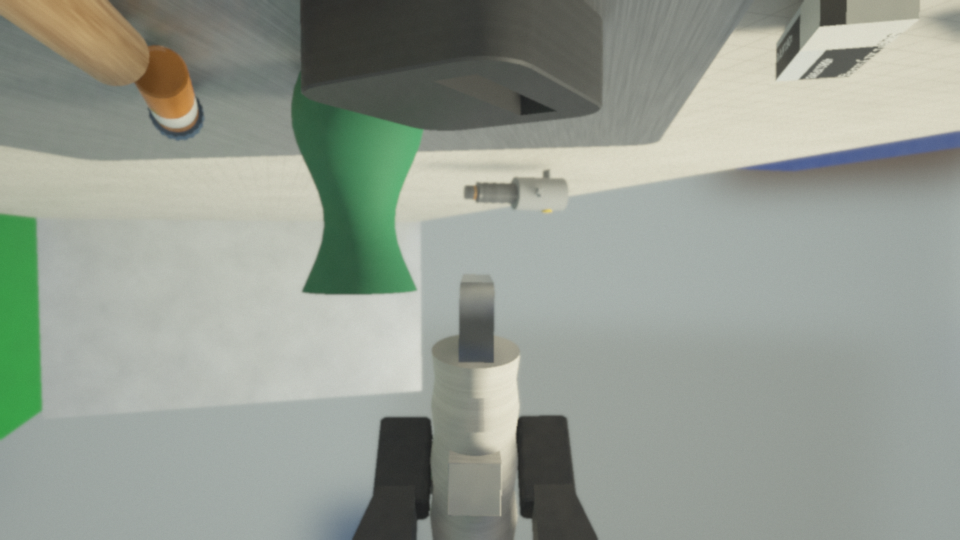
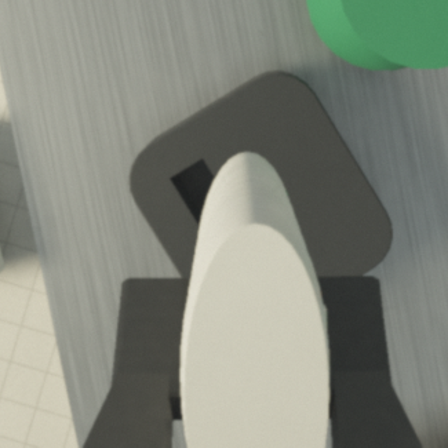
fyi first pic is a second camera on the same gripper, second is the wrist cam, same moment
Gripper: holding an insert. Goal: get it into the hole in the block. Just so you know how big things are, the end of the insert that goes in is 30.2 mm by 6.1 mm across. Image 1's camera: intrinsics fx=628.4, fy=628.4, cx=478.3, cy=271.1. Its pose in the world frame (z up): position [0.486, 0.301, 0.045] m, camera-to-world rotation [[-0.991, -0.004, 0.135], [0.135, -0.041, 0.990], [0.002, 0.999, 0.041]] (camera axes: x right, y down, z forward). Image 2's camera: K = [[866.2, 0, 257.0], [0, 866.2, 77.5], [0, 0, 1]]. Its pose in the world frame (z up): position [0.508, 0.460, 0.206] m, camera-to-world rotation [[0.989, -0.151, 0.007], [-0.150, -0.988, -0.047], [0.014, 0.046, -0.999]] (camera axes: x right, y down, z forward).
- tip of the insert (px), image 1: (476, 277)
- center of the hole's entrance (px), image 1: (501, 97)
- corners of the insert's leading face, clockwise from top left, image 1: (463, 274), (489, 274), (493, 282), (460, 281)
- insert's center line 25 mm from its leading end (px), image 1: (474, 404)
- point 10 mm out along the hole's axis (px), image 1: (501, 151)
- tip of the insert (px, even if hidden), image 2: (246, 254)
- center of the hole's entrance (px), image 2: (224, 231)
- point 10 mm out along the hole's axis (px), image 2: (223, 242)
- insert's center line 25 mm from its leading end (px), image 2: (249, 295)
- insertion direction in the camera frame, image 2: [-0.01, -0.05, 1.00]
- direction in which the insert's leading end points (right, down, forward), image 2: [-0.03, -0.04, 1.00]
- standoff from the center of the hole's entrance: 34 mm
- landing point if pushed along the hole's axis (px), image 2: (246, 216)
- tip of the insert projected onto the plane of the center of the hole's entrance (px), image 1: (476, 101)
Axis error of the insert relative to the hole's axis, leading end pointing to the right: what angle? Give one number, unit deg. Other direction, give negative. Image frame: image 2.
-1
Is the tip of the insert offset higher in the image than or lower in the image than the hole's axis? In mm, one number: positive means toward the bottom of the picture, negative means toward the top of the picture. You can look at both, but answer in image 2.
-3
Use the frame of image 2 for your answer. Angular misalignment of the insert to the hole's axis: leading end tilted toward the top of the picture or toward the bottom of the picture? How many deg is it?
0°
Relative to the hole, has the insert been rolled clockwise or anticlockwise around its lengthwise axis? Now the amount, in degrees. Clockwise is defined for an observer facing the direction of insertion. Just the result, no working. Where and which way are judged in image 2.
31° clockwise
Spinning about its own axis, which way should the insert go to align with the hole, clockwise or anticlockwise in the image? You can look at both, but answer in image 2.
It should go anticlockwise.
